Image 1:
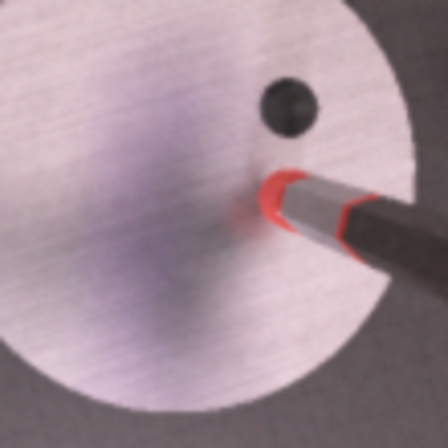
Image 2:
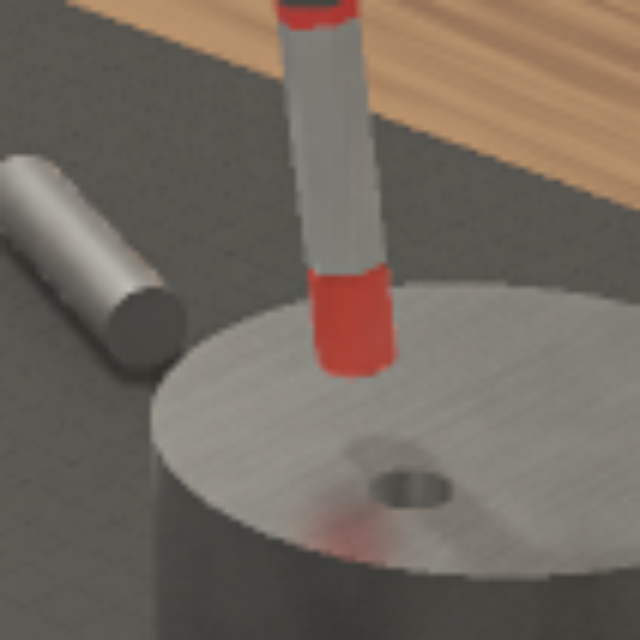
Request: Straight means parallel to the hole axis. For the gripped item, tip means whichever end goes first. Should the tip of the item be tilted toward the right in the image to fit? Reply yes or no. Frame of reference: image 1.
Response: yes
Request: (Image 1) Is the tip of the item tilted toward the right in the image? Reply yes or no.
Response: no
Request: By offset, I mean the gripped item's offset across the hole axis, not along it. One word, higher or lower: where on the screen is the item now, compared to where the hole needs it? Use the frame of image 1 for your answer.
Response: lower
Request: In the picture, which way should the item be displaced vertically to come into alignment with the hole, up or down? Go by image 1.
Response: Up
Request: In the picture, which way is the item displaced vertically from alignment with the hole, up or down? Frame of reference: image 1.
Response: Down
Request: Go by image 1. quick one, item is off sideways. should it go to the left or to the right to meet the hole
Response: to the right
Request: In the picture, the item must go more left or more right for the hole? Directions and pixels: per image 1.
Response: More right
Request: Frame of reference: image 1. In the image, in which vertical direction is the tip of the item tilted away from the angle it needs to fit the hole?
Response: Up
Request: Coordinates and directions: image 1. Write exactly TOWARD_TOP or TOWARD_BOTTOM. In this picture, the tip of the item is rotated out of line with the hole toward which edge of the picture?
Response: TOWARD_TOP
